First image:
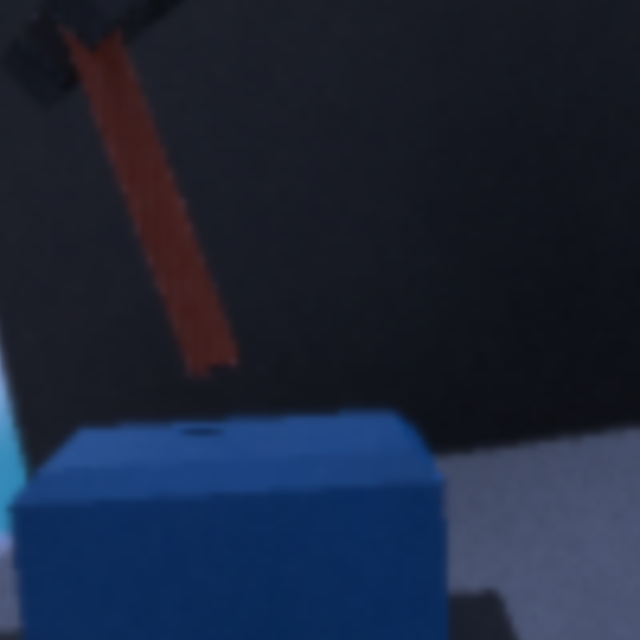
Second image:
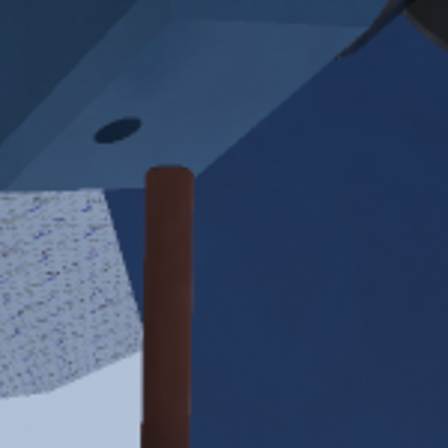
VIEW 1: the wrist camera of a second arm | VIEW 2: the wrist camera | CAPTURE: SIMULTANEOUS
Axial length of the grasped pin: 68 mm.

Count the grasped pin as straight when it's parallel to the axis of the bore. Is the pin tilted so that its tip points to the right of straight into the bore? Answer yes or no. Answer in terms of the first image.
yes
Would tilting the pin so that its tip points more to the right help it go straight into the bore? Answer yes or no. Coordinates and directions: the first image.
no
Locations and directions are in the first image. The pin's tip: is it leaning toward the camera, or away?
toward
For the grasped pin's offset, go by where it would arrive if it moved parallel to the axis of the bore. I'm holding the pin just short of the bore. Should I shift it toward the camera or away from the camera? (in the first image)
I should shift it away from the camera.
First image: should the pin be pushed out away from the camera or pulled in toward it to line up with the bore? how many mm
pushed out away from the camera, 2.7 mm
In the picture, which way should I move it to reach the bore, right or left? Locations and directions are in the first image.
left
